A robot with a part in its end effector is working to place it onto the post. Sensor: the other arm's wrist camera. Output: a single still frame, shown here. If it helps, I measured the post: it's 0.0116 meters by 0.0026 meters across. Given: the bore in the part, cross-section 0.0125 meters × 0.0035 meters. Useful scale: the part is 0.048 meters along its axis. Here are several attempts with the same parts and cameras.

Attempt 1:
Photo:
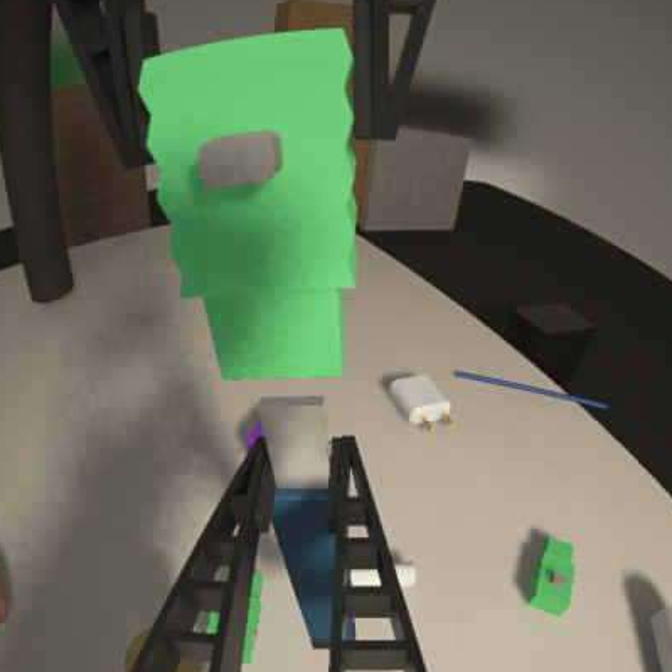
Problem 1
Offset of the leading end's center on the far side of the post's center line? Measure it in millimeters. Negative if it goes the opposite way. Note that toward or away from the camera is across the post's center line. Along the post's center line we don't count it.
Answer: 0
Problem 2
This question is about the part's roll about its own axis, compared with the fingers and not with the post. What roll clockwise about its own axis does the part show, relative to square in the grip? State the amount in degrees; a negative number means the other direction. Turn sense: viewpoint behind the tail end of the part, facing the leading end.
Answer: 0
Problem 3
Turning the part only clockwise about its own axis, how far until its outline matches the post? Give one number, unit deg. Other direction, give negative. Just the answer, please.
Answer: 0
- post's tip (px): (291, 401)
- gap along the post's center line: 9 mm

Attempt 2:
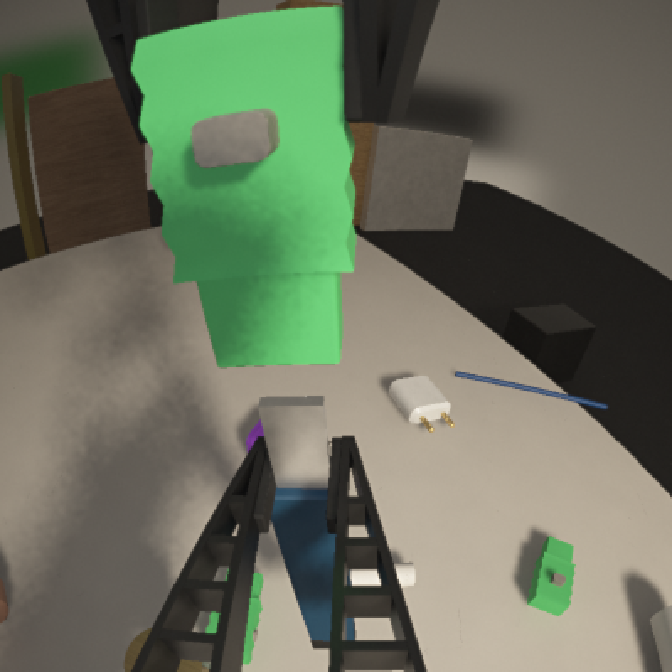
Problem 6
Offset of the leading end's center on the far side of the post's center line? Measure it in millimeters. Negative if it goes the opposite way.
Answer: 0
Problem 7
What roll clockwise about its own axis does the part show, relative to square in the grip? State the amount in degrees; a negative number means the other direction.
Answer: -21
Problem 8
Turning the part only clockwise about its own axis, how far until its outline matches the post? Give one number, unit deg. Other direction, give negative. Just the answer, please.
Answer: 0
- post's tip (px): (291, 401)
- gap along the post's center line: 11 mm

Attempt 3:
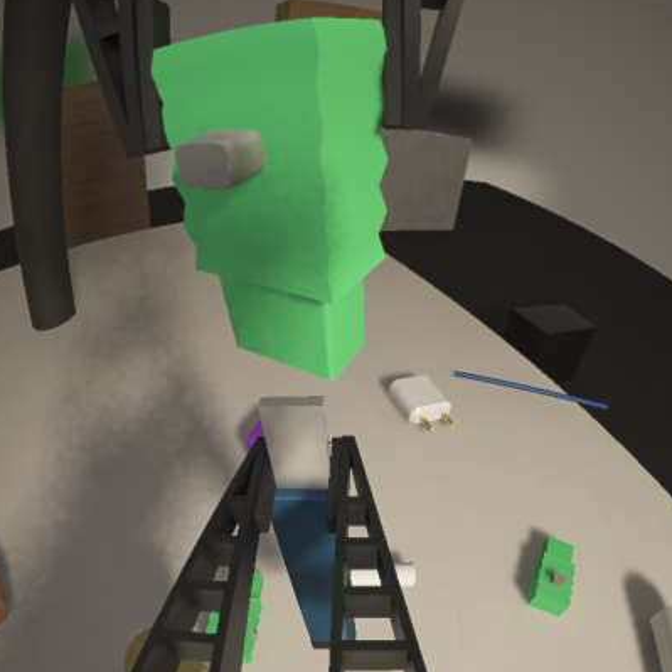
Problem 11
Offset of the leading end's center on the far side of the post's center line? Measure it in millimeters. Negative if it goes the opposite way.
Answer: 1
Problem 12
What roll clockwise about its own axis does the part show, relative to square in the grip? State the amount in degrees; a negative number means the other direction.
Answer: 29
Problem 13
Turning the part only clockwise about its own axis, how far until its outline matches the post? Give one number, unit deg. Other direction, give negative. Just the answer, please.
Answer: -29
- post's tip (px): (291, 401)
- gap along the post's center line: 10 mm

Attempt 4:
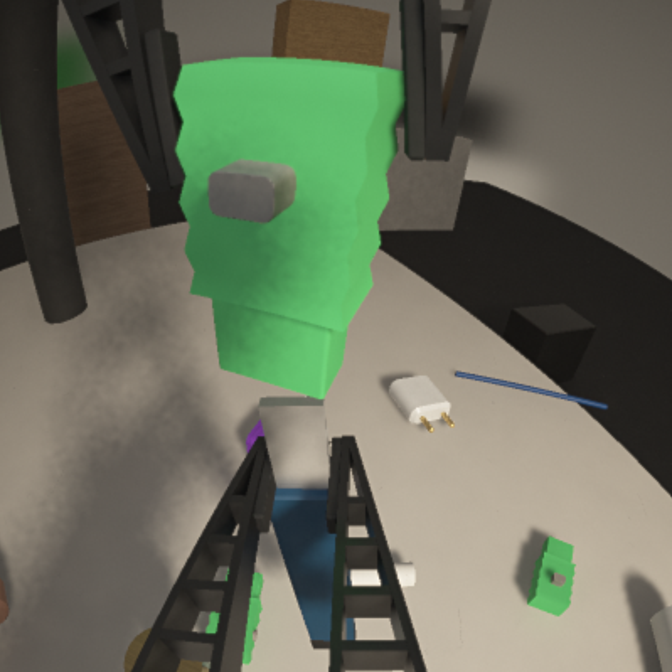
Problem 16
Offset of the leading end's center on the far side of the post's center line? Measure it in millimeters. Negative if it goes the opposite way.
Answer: 2
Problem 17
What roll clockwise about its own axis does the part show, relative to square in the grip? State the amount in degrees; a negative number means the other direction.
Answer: 17
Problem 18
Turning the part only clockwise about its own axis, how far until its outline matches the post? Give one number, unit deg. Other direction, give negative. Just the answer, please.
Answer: -17
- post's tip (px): (291, 401)
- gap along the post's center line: 6 mm

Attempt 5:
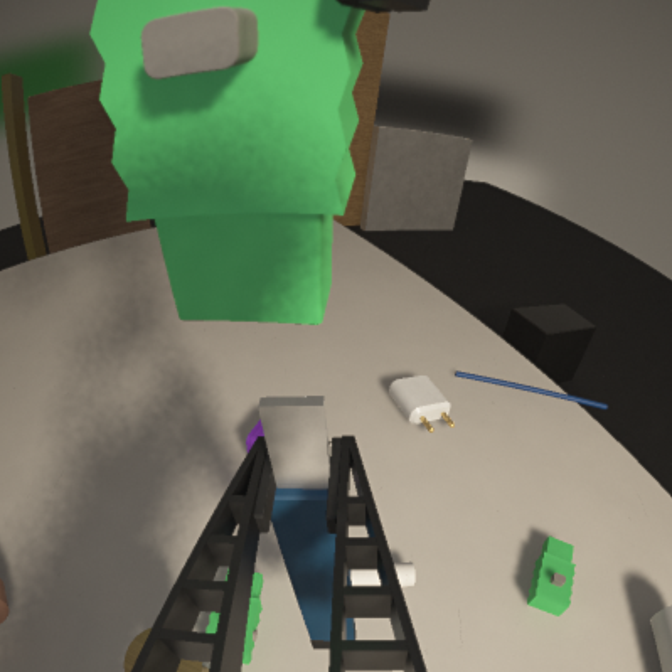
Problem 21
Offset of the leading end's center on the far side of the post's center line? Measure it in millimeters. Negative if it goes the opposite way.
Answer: -6
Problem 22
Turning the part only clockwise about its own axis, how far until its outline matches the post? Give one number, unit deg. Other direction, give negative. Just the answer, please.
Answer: -3
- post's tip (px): (291, 401)
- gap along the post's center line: 23 mm

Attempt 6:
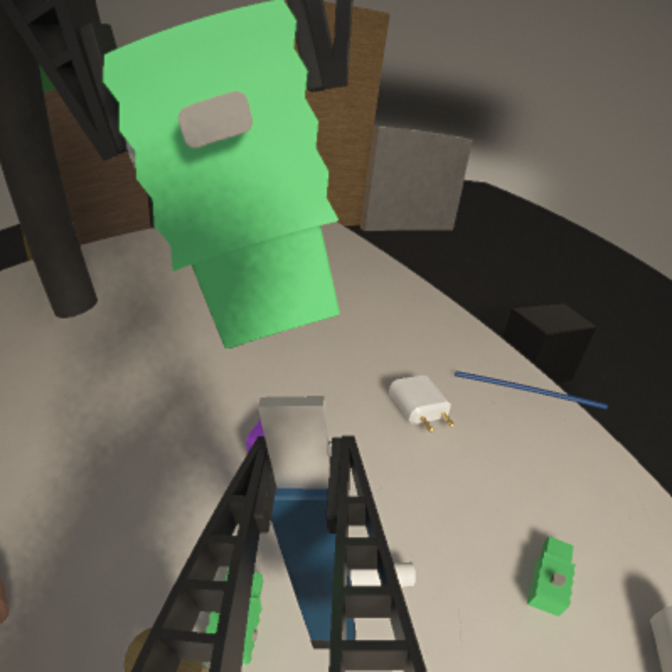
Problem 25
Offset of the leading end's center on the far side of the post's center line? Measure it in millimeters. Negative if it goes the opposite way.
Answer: 6
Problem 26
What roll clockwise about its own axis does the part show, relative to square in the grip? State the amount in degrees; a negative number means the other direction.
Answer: -15
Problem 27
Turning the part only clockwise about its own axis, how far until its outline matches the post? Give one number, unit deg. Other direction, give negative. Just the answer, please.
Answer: 15
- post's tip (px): (291, 401)
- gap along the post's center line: 14 mm

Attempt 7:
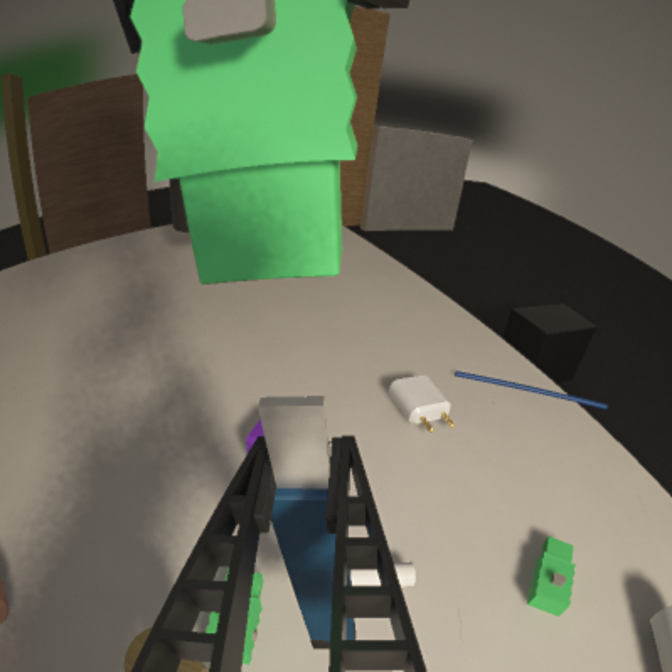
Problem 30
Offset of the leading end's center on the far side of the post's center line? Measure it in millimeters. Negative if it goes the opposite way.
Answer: 0
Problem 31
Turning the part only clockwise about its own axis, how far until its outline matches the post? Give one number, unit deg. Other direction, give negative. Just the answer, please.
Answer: 0
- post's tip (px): (291, 401)
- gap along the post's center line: 26 mm

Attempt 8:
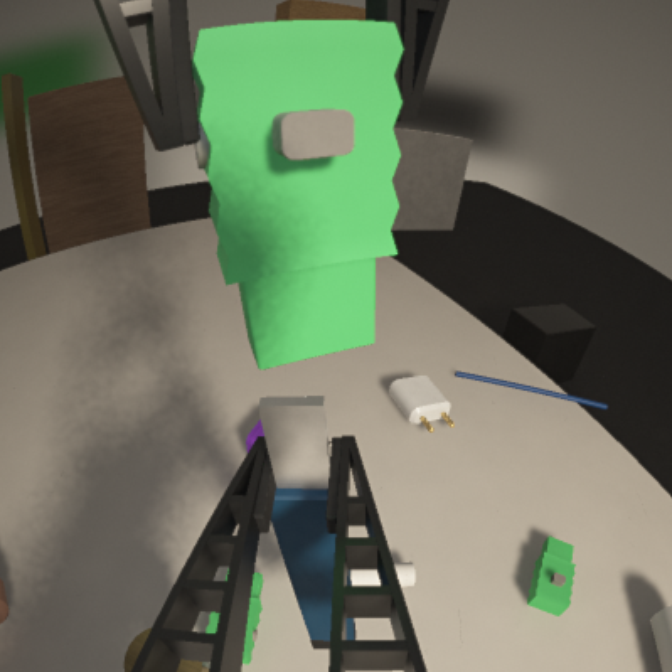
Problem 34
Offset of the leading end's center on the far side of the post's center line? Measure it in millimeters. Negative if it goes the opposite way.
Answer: 2
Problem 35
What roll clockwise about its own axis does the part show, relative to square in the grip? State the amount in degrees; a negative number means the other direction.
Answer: 9
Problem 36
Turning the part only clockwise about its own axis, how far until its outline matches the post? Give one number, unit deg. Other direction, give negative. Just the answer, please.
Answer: 22
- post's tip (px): (291, 401)
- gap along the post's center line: 11 mm
